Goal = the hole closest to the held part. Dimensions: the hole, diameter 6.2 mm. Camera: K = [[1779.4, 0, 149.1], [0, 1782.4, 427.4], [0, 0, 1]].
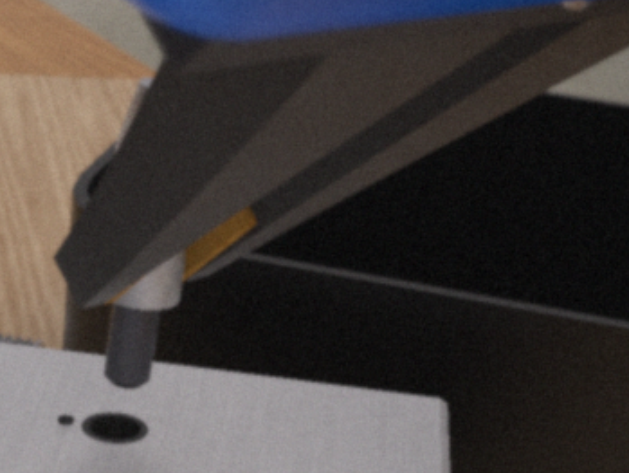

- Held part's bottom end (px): [126, 382]
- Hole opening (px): [114, 427]
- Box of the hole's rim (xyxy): [88, 415, 140, 440]
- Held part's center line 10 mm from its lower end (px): [137, 302]
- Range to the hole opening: 21.1 cm
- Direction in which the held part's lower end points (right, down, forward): [-0.13, 0.90, 0.41]
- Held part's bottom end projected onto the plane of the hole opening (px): [122, 428]
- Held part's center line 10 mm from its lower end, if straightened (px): [132, 303]
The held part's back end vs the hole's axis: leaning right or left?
Right
